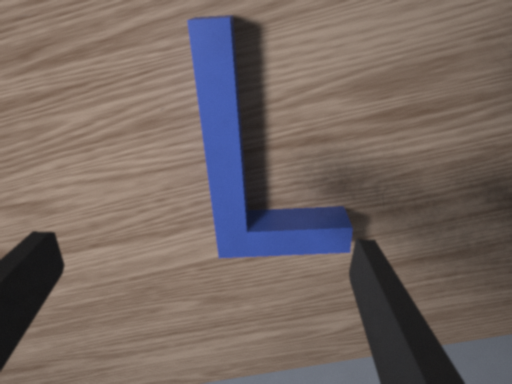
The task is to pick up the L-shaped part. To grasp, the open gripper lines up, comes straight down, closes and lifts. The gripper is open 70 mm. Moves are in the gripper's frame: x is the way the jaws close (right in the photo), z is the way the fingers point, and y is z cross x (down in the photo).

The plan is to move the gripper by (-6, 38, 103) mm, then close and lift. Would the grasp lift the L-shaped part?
Yes

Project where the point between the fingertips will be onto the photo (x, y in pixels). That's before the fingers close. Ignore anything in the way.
(220, 187)

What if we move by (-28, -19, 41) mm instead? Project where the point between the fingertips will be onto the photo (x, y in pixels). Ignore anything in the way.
(131, 118)

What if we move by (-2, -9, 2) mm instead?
(196, 217)

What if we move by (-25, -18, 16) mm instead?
(111, 154)
